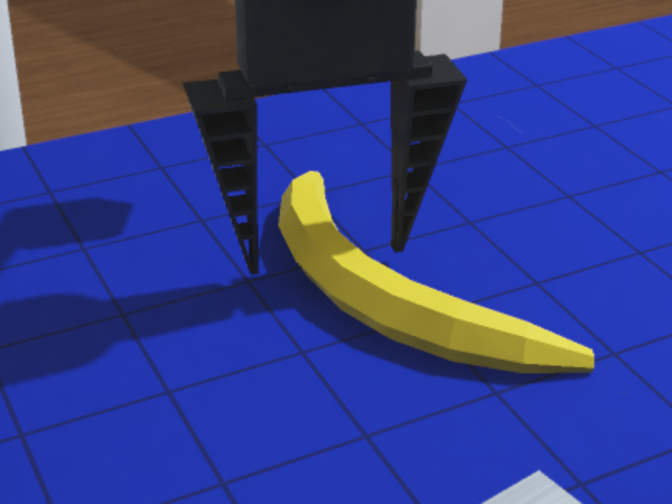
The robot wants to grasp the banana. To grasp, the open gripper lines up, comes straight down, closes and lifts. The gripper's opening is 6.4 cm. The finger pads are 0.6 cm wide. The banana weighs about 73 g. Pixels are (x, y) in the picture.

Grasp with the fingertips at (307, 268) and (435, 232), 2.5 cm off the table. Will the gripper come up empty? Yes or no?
Yes
